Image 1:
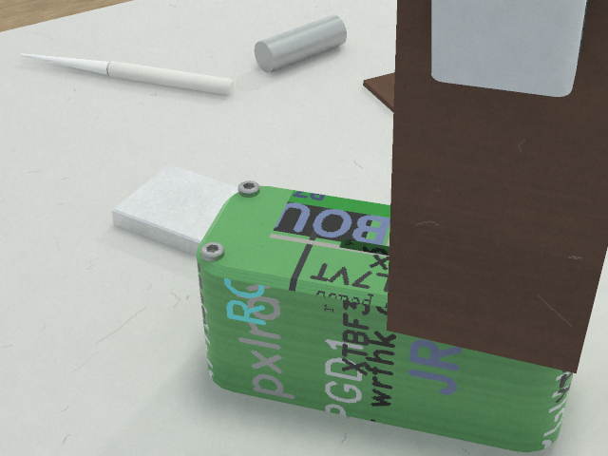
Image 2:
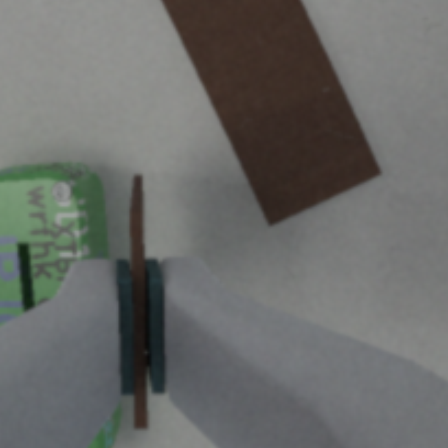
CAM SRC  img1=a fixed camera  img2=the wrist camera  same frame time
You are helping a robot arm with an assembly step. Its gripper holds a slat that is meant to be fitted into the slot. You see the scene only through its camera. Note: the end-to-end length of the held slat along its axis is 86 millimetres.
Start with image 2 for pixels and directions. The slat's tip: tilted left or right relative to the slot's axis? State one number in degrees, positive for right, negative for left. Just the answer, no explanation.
-5
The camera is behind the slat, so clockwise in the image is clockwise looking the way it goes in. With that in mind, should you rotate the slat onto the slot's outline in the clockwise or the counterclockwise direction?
Rotate it in the counterclockwise direction.
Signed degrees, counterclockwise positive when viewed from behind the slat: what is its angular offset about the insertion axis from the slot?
-3
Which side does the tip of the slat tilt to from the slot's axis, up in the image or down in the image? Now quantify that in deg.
0 deg
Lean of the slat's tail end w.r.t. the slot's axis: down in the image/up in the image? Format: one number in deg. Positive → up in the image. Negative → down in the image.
0
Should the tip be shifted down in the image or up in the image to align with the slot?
down
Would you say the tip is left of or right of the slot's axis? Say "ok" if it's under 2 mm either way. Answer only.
right
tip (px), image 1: [479, 347]
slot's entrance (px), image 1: [421, 256]
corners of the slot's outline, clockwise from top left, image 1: [342, 238], [507, 266], [505, 275], [339, 247]
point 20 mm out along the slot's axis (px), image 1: [427, 186]
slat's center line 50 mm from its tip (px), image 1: [506, 150]
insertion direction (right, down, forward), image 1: [0.01, 0.79, 0.61]
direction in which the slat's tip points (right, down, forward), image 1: [0.04, 0.74, 0.67]
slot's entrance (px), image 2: [29, 313]
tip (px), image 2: [139, 247]
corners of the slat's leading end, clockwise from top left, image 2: [133, 174], [142, 174], [145, 319], [136, 319]
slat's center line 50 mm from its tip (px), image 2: [139, 283]
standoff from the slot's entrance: 5 mm
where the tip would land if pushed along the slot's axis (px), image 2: [141, 244]
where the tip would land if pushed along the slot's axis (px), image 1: [477, 366]
